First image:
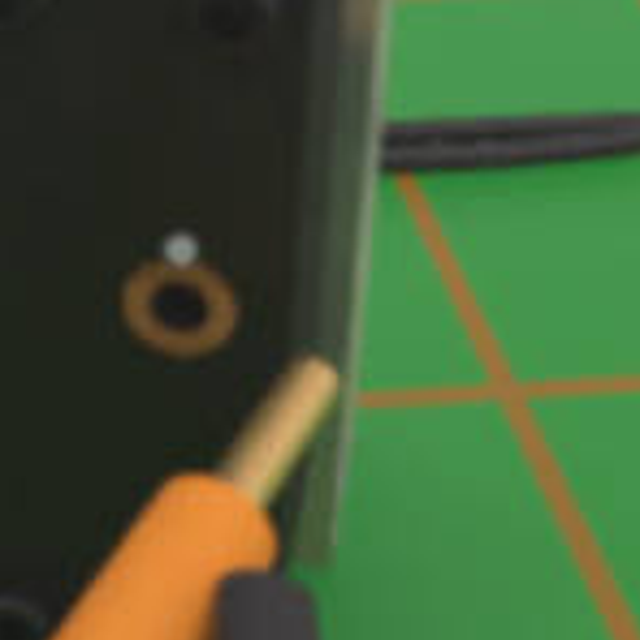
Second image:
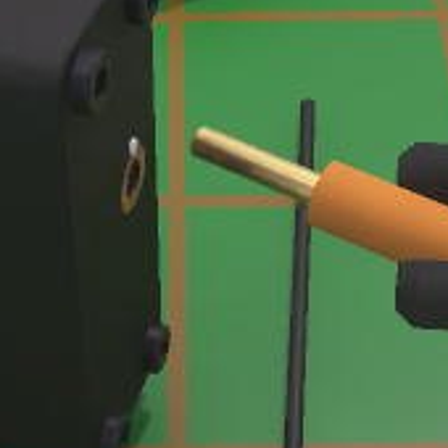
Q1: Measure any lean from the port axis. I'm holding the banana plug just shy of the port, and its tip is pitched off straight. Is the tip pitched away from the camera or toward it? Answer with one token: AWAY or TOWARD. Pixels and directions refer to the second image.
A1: AWAY
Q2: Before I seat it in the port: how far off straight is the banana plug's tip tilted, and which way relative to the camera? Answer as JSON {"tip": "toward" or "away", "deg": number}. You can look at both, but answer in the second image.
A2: {"tip": "away", "deg": 9.8}
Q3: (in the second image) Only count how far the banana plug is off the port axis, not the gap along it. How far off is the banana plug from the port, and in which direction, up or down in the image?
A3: 6.2 mm up
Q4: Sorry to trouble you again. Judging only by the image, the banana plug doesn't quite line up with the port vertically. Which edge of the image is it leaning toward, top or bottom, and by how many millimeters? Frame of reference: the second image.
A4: Top, 6.2 mm
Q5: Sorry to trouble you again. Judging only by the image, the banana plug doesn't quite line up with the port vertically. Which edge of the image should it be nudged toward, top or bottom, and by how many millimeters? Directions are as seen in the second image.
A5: Bottom, 6.2 mm
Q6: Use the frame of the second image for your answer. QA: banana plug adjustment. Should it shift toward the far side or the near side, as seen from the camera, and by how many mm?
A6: Near side, 8.8 mm
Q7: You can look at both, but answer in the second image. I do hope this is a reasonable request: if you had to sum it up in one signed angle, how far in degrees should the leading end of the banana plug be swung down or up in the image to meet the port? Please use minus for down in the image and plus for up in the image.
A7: -10.3°
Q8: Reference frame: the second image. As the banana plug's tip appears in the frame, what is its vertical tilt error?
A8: Tip tilted up
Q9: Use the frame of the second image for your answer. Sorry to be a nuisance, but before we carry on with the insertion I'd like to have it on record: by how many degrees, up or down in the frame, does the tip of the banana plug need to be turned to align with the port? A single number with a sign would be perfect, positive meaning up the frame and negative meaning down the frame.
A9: -10.3°
